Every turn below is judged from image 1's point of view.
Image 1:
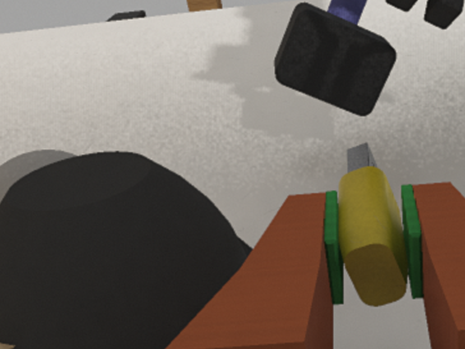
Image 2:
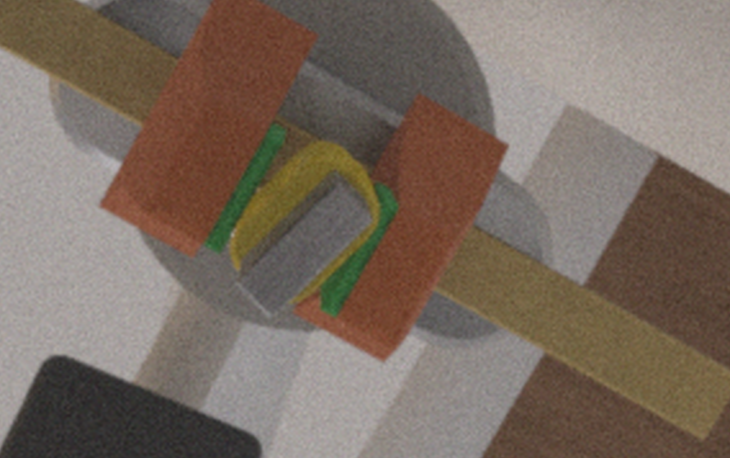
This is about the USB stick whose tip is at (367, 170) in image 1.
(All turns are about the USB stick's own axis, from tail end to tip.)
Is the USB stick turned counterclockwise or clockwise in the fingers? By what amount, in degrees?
counterclockwise, 16.1°
